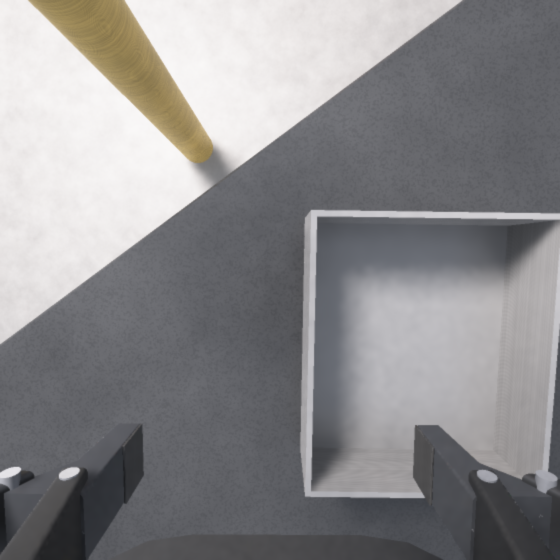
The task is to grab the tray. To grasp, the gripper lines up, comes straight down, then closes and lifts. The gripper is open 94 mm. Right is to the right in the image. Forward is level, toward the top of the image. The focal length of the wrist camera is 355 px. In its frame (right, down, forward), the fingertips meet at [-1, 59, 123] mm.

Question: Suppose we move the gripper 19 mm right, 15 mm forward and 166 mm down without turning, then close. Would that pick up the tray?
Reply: Yes
